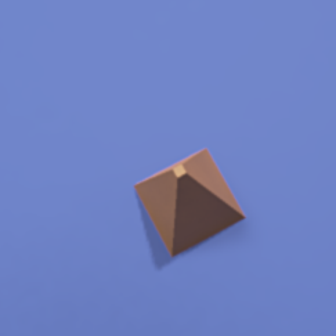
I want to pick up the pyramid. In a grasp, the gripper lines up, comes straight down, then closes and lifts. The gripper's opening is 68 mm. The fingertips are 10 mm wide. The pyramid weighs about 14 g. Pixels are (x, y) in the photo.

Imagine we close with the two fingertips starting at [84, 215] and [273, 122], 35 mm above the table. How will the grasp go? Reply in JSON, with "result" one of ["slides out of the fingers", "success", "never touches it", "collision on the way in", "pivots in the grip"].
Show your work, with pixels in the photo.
Way in: clear.
The fingers overlap it by 5 mm from their tips.
Width at the pads: 6 mm
Once gripped, the pads press on it about 20° from head-on.
Weight: about 14 g
Center of mass: [187, 194], 0 mm horizontally from the middle of where it's gripped
The pads can hold that.
Answer: {"result": "success"}
